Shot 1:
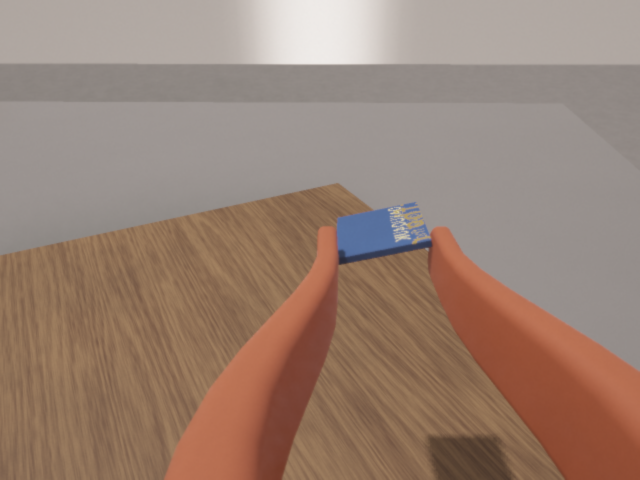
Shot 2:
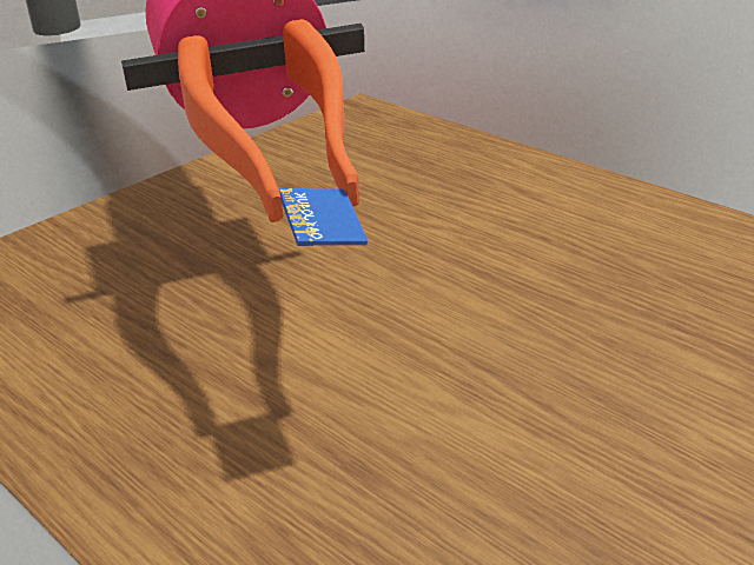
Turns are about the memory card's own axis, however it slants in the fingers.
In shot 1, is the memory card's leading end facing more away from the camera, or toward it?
away

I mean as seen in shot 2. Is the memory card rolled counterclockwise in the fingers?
no

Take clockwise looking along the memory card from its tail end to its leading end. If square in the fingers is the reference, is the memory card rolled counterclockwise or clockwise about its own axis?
counterclockwise

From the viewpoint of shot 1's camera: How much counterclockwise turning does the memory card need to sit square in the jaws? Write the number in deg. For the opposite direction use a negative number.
-13
